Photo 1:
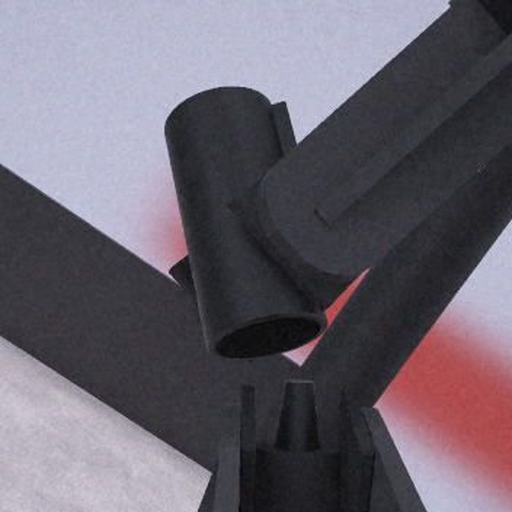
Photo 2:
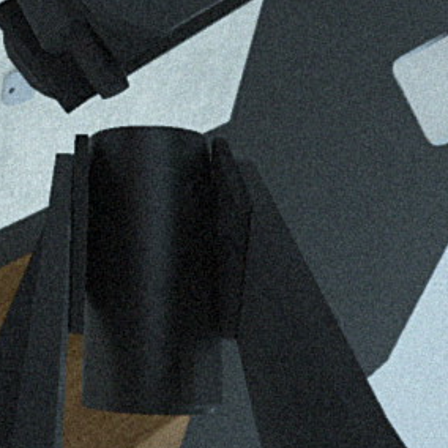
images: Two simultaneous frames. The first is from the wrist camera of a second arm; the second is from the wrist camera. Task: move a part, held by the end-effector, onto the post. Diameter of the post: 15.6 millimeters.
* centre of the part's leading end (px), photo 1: (267, 339)
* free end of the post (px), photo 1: (299, 381)
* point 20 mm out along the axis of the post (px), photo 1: (304, 258)
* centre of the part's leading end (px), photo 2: (148, 138)
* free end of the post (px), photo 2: (115, 92)
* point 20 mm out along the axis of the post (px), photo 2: (175, 213)
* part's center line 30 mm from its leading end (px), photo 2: (147, 336)
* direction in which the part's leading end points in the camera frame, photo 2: [0.04, -0.96, 0.28]
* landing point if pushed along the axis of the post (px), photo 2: (128, 98)
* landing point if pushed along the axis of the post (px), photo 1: (266, 385)

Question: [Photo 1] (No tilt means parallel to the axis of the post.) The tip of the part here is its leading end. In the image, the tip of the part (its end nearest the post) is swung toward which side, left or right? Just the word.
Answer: right

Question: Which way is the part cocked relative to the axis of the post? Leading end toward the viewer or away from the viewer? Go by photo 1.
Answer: toward

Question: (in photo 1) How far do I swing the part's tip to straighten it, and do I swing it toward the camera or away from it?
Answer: 23°, away from the camera

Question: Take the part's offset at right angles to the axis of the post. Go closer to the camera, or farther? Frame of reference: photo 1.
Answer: Farther.
